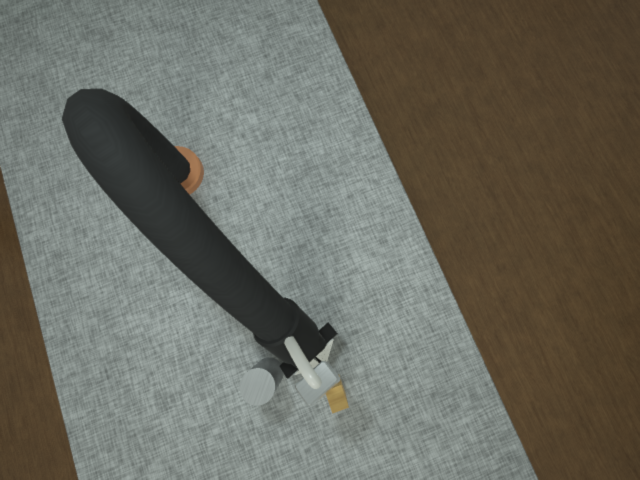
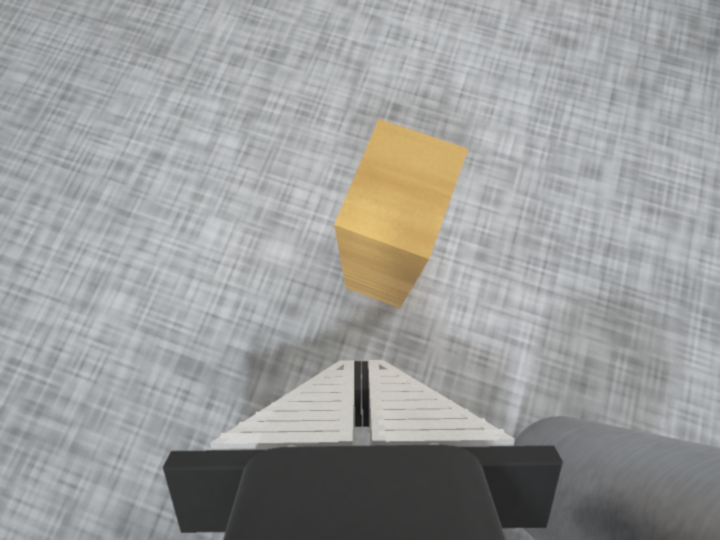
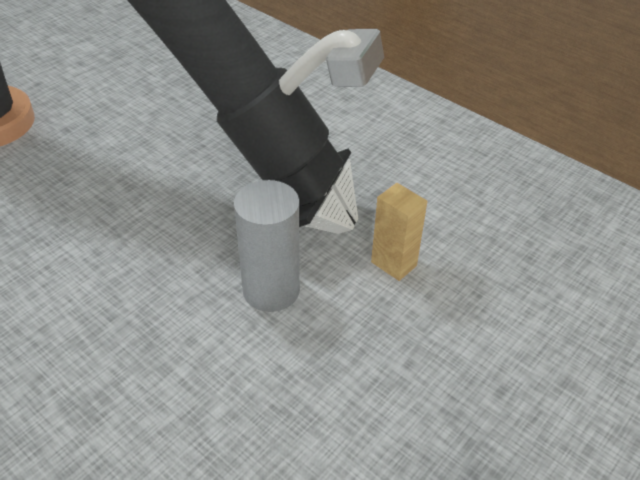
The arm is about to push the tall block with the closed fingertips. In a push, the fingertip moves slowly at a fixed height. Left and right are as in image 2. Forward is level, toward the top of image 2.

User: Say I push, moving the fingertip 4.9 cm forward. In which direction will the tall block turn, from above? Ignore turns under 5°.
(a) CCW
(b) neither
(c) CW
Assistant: c

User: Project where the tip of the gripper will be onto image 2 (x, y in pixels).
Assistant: [360, 247]

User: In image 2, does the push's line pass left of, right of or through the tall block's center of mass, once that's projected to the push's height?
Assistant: Left of it

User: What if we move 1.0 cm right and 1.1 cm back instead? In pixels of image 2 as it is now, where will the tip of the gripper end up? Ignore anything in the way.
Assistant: [390, 410]

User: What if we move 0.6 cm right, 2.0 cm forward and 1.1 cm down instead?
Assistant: [376, 327]

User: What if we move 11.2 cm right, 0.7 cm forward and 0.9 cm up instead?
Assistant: [689, 356]

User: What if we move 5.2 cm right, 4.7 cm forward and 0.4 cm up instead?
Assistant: [498, 251]

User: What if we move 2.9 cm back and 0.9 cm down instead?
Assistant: [361, 461]
